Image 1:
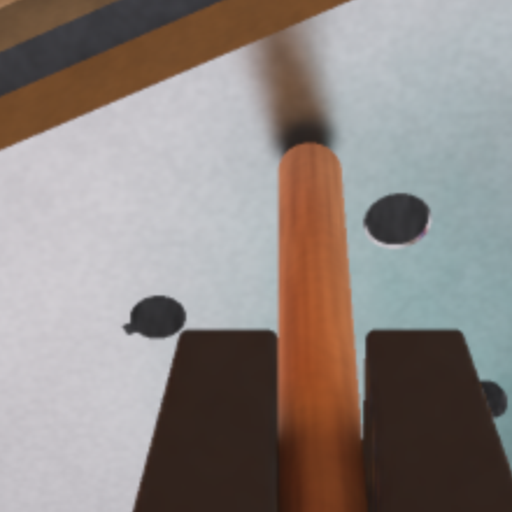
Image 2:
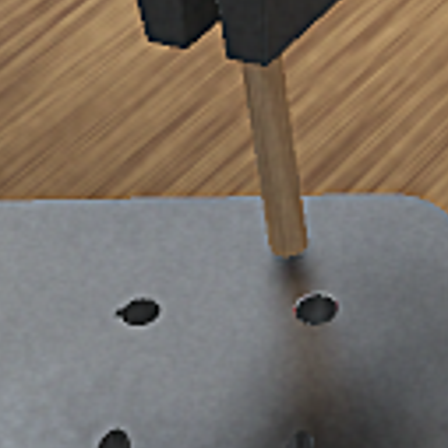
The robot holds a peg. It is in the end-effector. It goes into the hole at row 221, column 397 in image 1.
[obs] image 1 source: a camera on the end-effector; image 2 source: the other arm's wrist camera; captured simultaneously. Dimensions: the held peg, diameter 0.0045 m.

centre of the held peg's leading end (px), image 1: [309, 171]
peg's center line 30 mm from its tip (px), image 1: [319, 430]
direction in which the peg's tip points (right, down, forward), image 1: [0.00, -0.43, 0.90]
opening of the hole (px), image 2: [316, 308]
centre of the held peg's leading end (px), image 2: [288, 245]
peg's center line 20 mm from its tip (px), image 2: [267, 98]
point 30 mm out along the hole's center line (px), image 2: [285, 110]
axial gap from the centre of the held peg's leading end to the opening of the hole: 1.9 mm
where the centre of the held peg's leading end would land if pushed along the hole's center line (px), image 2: [290, 256]
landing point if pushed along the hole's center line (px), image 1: [307, 156]
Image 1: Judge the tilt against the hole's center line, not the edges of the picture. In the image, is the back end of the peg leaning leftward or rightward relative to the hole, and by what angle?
Leftward, 3°
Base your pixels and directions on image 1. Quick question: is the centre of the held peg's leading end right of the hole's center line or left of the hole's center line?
left
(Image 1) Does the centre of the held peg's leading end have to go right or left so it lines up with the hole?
right
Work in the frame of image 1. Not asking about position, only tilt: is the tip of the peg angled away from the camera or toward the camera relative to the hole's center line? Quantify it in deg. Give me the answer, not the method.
away, 9 deg
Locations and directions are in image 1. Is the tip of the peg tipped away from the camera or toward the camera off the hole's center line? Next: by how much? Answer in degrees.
away, 9 deg
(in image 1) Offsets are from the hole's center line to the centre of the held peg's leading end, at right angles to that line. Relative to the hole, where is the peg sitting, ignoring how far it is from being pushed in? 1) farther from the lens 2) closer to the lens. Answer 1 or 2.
2
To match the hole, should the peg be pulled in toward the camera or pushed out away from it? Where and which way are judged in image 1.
Pushed out
